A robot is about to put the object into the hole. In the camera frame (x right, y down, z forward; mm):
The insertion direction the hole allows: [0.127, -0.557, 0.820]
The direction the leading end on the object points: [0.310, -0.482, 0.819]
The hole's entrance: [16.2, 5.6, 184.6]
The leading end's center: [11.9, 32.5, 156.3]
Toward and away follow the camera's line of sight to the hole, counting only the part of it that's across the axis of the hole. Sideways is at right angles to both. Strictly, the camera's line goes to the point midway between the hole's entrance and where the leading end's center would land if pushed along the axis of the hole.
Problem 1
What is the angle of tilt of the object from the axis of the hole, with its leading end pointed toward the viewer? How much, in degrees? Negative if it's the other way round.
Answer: -3

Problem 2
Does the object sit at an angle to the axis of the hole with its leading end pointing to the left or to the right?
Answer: right

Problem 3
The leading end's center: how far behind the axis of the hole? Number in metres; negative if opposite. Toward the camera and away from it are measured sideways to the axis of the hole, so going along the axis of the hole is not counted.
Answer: 0.006

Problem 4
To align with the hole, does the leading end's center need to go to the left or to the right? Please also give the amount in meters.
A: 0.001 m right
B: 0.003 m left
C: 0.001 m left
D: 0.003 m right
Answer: C
